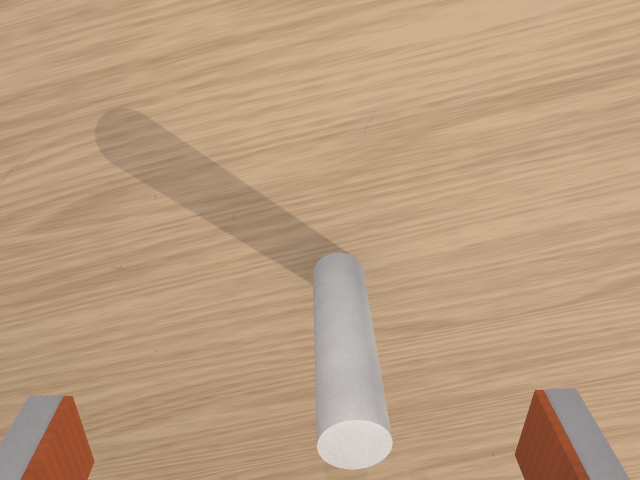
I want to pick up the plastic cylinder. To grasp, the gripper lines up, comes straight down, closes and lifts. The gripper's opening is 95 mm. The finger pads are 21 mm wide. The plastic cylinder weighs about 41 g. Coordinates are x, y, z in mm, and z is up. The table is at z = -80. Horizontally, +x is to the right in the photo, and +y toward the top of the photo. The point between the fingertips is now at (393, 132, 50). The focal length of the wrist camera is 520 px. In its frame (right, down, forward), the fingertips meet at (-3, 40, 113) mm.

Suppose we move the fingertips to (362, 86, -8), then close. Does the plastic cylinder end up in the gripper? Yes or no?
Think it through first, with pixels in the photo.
Open fingertips: (87, 384) and (355, 381)
Their height above the table: 72 mm
Way in: a finger hits the plastic cylinder at (361, 457).
Answer: No

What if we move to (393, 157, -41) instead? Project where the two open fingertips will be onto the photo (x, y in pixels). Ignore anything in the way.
(165, 158) and (442, 158)
